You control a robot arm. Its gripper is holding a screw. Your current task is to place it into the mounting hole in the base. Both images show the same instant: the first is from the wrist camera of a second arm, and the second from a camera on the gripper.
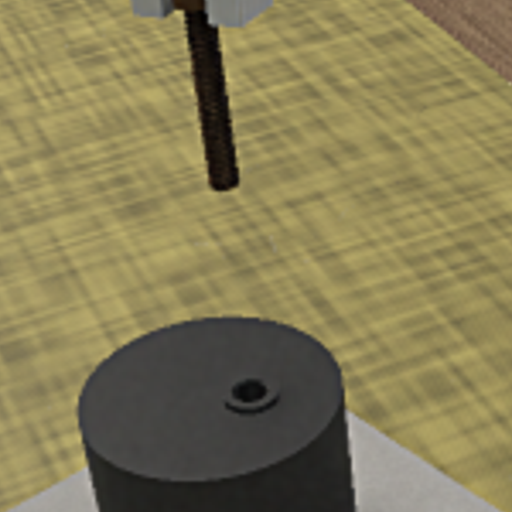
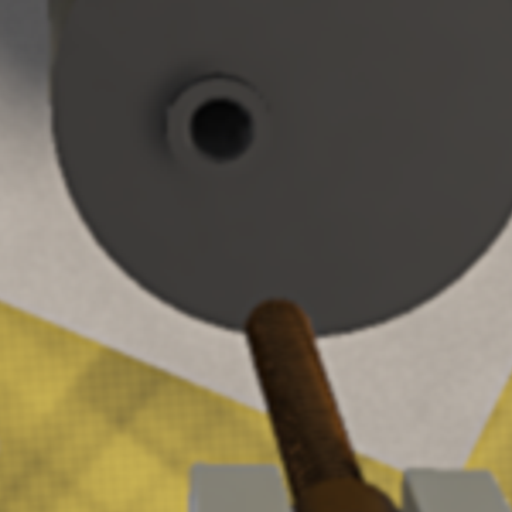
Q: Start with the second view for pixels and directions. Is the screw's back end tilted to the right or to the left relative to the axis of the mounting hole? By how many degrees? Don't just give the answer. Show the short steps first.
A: Leading end at (276, 327)
30 mm back along its center line: (328, 491)
If it were straight, that would be at (315, 488)
The difference has a component of 12.1 px to the right
At about 12.96 px/mm, that's 12.1 / 12.96 = 0.9 mm
Its back end leans asin(0.9 / 30) = 2° that way, so its leading end points to the left
Answer: 2 degrees right
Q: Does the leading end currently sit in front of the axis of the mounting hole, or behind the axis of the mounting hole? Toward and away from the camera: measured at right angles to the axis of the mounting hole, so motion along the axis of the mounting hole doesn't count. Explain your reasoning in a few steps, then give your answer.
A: The second view: leading end at (276, 327), mounting hole at (219, 129)
The first view: leading end at (224, 184), mounting hole at (250, 390)
Let g be the gap along the axis, d the offset away from the second view's camera, and s the offset to the right in the second view
s ≈ 0.9 mm
In the second view it looks 18.1 mm out along the axis: 0.33 g + 0.94 d - 0.01 s = 18.1
In the first view it looks 38.0 mm out along the axis: 0.8 g + 0.56 d + 0.2 s = 38.0
Solving: g = 44.8 mm, d = 3.5 mm
Answer: Behind
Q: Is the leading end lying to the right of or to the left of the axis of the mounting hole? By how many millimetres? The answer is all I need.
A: 0.9 mm right
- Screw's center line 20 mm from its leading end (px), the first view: (210, 87)
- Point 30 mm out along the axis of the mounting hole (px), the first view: (233, 262)
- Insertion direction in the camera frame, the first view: [0.00, 0.82, 0.57]
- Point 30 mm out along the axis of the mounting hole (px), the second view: (243, 233)
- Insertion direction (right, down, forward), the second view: [0.03, -0.15, 0.99]
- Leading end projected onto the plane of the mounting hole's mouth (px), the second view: (234, 156)
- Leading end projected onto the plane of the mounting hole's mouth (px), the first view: (250, 379)
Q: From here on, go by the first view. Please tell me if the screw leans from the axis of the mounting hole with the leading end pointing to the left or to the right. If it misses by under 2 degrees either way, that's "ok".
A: ok
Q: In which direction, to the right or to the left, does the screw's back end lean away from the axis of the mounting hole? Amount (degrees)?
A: 1 degree left
